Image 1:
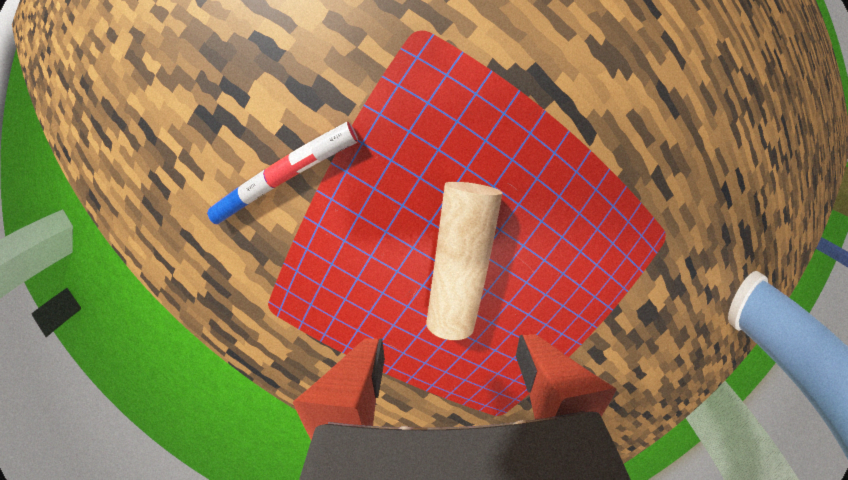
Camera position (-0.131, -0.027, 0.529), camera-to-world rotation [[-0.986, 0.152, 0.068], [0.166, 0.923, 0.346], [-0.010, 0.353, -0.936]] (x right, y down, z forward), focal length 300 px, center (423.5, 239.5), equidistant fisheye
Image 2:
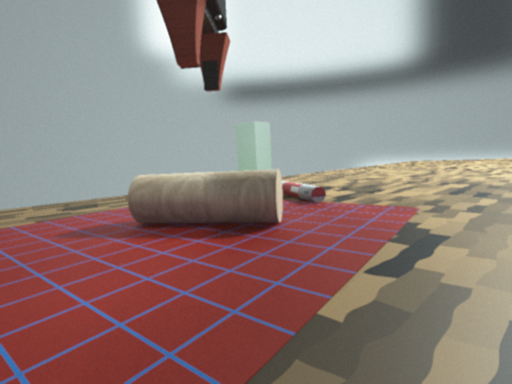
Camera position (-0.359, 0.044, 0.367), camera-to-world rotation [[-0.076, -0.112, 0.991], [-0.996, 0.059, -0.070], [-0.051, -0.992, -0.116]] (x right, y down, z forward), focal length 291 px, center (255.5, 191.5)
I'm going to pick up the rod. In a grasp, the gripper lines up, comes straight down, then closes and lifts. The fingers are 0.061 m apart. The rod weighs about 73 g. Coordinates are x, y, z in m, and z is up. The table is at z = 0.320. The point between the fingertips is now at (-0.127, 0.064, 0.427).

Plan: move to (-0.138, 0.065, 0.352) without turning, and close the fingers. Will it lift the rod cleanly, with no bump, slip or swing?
No

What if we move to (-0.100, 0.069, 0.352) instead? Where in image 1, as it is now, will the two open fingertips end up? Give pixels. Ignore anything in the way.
(361, 284) and (450, 284)

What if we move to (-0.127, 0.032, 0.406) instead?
(373, 264) and (504, 263)

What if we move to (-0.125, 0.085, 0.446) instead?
(386, 409) and (521, 404)

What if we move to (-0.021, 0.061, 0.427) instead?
(210, 348) and (300, 362)
